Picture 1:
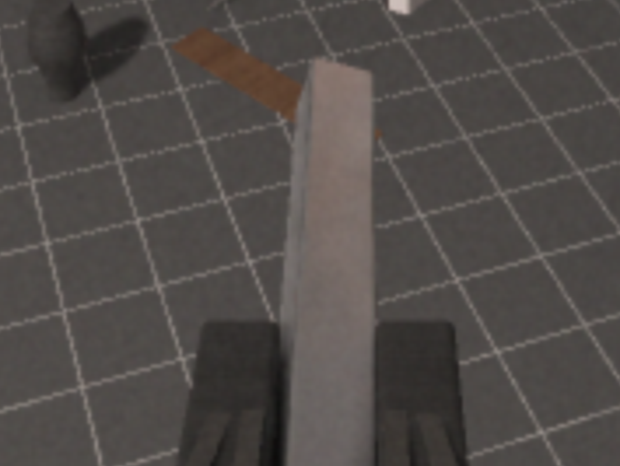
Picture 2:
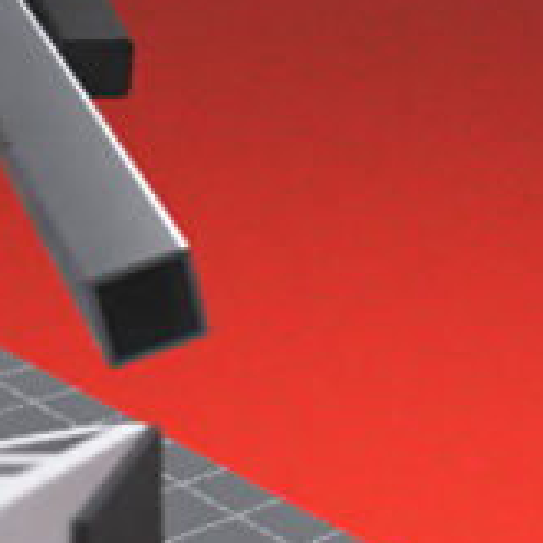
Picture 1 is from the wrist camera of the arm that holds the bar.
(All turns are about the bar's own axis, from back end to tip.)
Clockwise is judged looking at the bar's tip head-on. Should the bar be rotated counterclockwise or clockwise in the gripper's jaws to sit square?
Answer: clockwise
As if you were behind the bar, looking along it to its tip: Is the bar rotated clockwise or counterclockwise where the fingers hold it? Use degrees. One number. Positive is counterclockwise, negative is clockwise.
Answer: -16.5
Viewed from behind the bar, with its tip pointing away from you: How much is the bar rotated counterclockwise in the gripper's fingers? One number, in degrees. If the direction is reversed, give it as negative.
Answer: -16.5
